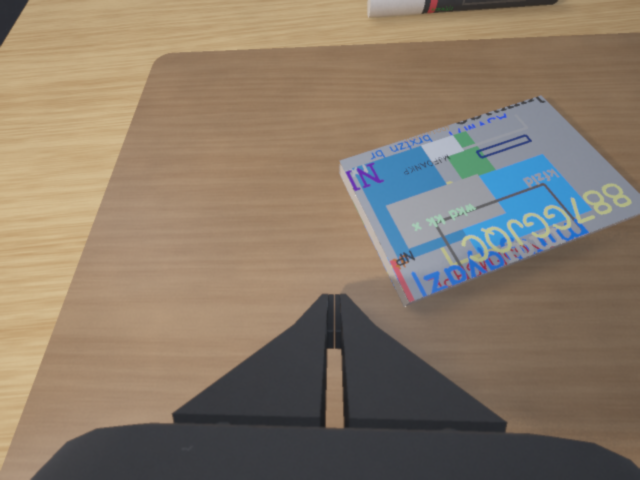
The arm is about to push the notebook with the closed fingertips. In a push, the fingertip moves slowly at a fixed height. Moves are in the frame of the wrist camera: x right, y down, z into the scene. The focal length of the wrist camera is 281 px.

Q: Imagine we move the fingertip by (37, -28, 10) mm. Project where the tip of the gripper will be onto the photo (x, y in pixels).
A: (409, 240)

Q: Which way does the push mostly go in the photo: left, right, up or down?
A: right

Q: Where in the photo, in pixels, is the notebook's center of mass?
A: (480, 188)

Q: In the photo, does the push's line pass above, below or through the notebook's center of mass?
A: Through it

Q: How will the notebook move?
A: It slides along with almost no turn.
